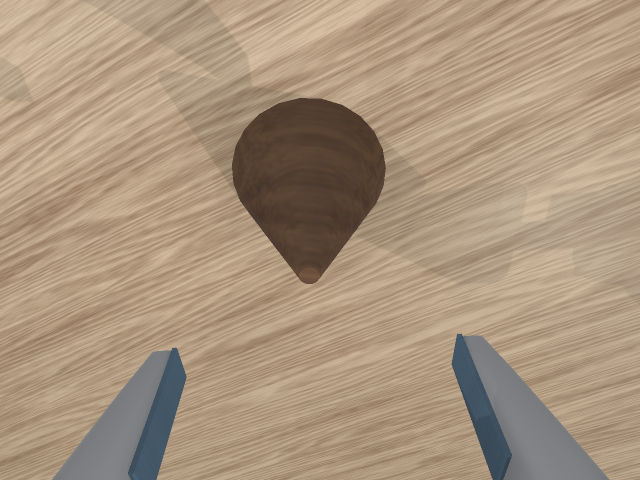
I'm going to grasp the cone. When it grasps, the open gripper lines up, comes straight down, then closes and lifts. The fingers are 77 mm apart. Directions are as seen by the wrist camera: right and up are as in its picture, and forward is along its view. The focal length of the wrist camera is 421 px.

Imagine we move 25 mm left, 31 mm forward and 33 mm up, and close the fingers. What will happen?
It's held firmly, and lifts cleanly.

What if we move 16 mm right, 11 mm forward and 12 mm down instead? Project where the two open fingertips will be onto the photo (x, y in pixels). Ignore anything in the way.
(246, 391) and (495, 379)

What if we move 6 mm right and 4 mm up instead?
(202, 349) and (473, 336)
